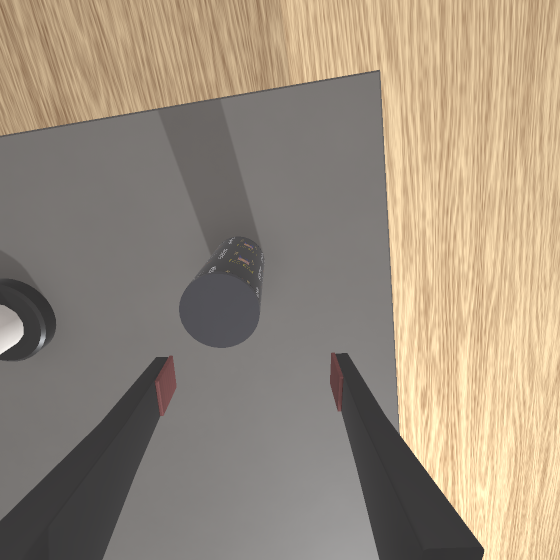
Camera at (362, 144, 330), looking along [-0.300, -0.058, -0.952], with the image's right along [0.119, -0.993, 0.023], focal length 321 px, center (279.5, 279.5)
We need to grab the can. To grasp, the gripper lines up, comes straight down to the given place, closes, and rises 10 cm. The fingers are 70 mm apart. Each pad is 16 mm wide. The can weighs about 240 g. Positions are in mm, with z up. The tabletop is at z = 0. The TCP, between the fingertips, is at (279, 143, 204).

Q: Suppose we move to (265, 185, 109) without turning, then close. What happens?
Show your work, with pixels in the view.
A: Open fingertips: (154, 308) and (249, 306)
Their height above the table: 109 mm
Way in: a finger hits the can at (247, 310).
Answer: A finger hits the can on the way in.

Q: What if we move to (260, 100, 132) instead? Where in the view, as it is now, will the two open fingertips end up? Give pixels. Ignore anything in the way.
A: (267, 339) and (368, 337)

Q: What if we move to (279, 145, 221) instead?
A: (157, 395) and (332, 391)

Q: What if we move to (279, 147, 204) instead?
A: (167, 370) and (323, 367)
